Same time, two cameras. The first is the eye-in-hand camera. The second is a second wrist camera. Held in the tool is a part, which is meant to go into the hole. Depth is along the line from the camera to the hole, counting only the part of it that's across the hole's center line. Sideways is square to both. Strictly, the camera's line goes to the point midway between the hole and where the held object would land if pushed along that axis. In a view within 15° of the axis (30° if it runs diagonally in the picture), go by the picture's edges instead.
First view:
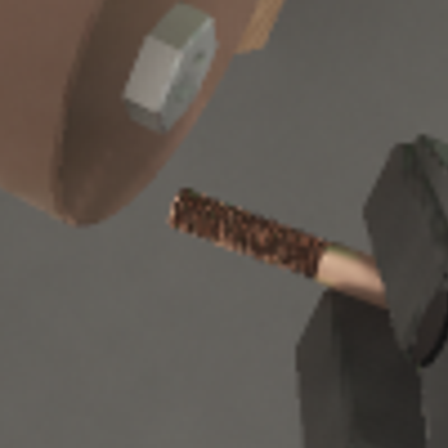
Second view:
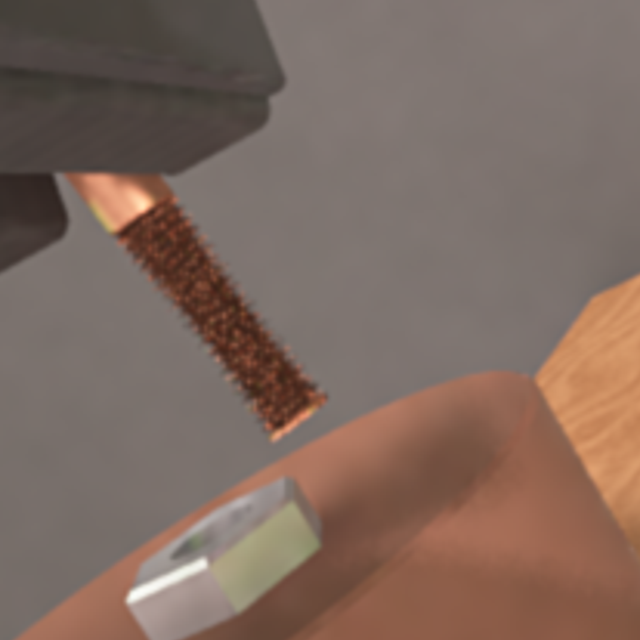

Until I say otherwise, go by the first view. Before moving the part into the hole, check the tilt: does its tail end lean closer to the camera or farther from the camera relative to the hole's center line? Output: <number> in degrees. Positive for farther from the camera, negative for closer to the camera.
-1
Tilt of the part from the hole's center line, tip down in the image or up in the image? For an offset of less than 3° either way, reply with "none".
down
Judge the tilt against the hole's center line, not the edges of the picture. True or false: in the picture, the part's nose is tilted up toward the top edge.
False
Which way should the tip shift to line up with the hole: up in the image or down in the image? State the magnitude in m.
0.011 m up
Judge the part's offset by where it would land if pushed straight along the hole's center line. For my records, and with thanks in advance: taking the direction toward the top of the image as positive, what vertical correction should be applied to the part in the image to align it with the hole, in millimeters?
+11 mm
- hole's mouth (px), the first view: [189, 77]
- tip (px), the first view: [177, 206]
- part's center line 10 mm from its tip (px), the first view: [280, 245]
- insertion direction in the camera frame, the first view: [-0.86, -0.45, 0.26]
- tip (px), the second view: [300, 419]
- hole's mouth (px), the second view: [211, 531]
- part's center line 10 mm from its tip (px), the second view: [189, 274]
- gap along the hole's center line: 0.004 m
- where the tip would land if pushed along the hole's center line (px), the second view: [338, 482]
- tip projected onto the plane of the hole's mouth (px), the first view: [137, 185]
